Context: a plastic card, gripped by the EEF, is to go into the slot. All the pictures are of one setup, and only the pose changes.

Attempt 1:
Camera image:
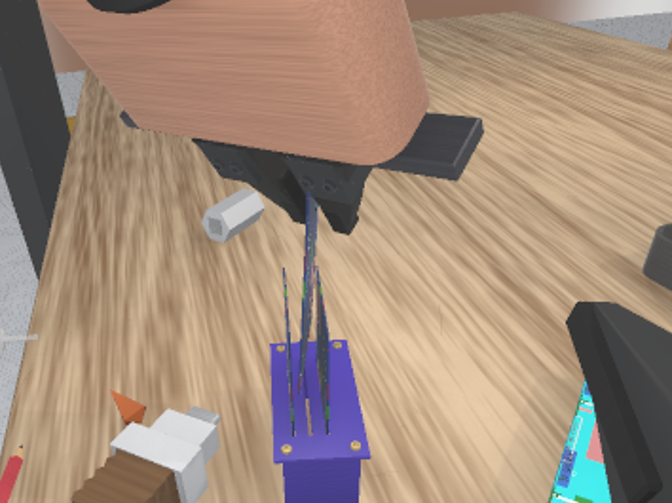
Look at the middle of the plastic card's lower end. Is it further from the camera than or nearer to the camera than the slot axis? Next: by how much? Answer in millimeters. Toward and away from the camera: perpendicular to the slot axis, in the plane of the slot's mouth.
nearer, 9 mm
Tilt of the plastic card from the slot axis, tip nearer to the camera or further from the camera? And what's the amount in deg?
0°
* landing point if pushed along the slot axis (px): [306, 406]
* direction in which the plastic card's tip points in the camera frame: [-0.01, 0.79, 0.61]
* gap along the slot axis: 30 mm

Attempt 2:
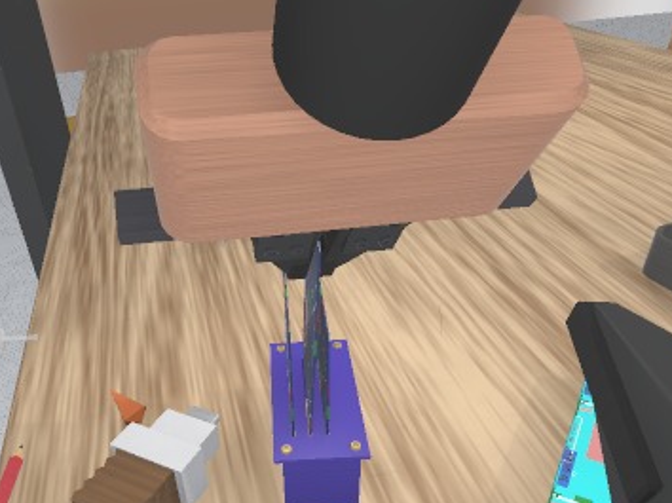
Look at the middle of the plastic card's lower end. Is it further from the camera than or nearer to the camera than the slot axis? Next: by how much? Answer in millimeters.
nearer, 10 mm
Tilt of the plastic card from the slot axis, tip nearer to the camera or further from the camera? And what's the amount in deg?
further, 5°
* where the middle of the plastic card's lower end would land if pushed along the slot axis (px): [307, 408]
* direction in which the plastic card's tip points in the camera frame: [0.01, 0.74, 0.67]
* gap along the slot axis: 13 mm

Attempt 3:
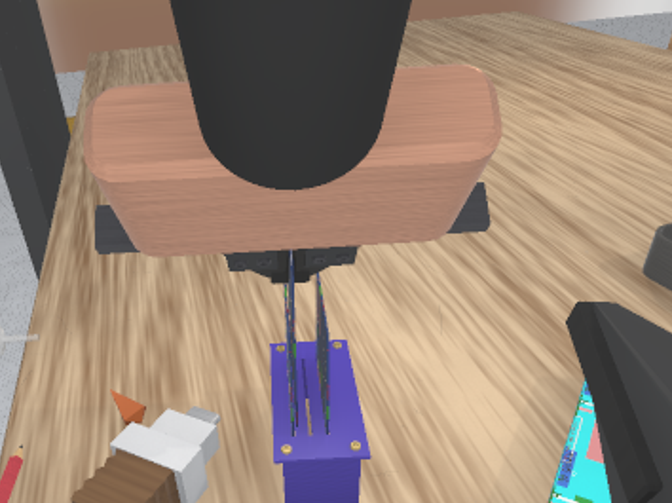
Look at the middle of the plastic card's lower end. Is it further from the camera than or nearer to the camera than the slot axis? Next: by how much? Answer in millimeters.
further, 5 mm
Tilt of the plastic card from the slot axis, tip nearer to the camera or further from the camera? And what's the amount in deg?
further, 8°
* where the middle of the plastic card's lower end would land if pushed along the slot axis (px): [294, 387]
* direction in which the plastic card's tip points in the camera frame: [0.05, 0.70, 0.71]
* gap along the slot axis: 4 mm

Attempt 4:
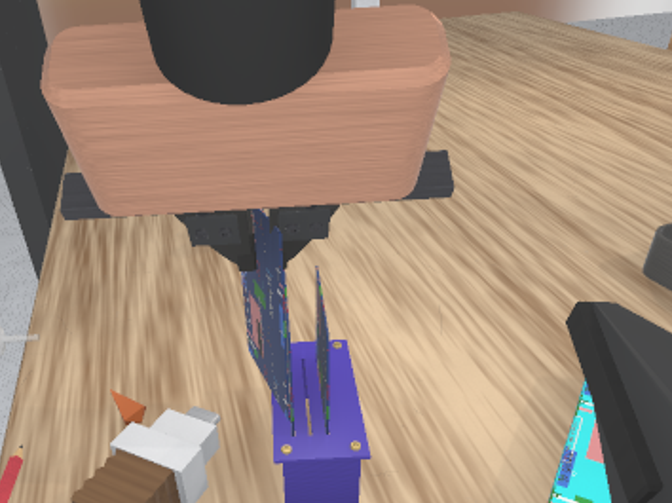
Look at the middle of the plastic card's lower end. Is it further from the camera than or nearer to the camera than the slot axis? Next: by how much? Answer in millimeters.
nearer, 1 mm
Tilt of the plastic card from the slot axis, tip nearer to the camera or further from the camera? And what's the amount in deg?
0°
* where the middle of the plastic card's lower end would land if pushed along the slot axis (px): [268, 397]
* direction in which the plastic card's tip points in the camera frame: [0.05, 0.80, 0.60]
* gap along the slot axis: 8 mm

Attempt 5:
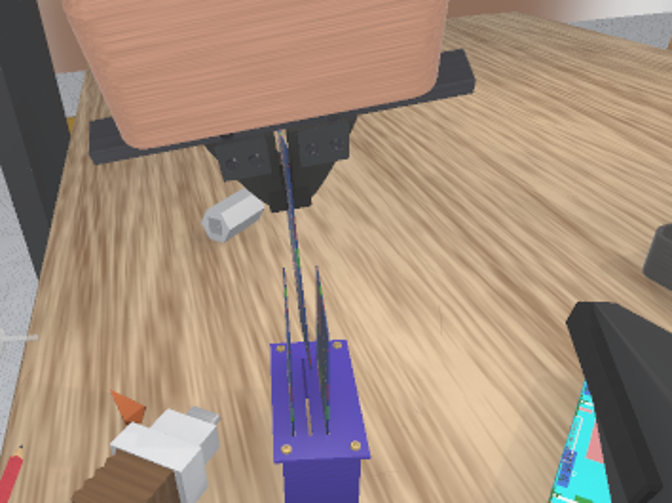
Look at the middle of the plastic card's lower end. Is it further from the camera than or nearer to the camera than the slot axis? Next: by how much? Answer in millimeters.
further, 3 mm
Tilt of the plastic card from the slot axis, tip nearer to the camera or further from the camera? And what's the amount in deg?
nearer, 10°
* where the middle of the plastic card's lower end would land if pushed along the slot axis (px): [306, 390]
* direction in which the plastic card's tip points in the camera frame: [0.13, 0.88, 0.45]
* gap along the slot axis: 28 mm

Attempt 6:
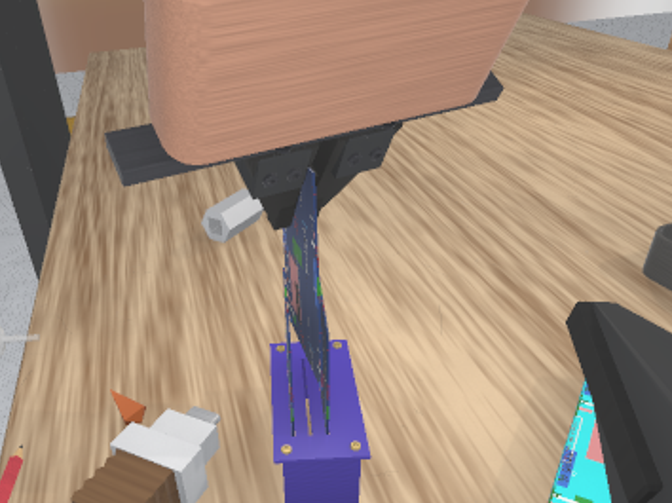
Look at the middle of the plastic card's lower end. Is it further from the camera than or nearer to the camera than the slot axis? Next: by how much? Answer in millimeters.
nearer, 7 mm
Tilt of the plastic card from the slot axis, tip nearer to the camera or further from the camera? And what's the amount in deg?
nearer, 1°
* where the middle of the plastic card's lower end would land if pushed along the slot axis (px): [306, 404]
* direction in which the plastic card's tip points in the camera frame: [0.08, 0.80, 0.59]
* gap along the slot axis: 29 mm

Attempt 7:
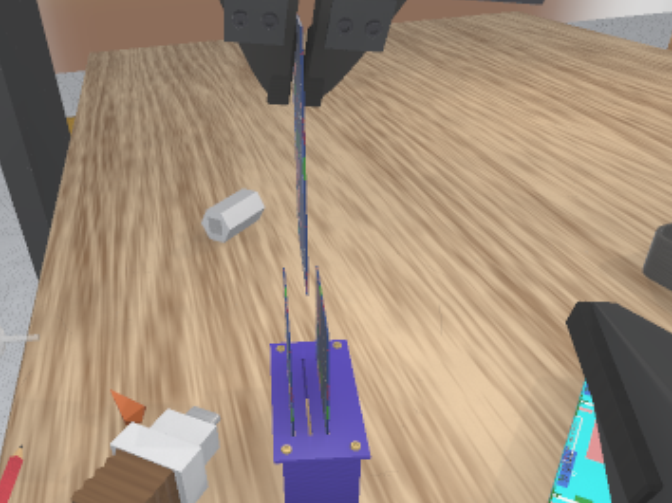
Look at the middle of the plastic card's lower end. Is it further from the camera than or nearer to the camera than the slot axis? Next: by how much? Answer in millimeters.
0 mm
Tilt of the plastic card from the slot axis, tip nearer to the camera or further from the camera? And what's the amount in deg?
0°
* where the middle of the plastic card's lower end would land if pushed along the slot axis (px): [306, 393]
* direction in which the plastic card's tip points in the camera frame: [0.06, 0.80, 0.60]
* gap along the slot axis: 69 mm

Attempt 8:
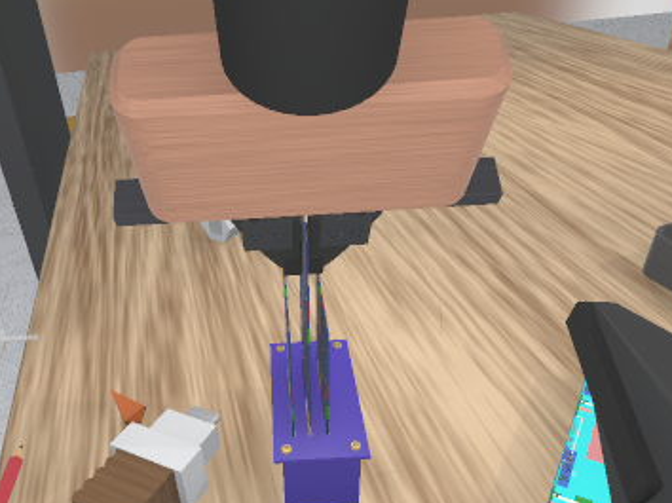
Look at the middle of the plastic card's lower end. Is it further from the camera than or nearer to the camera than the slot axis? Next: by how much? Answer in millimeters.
0 mm
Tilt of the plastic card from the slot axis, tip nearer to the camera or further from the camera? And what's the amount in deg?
0°
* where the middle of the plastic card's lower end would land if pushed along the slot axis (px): [306, 394]
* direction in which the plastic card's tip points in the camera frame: [0.05, 0.80, 0.60]
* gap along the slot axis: 5 mm
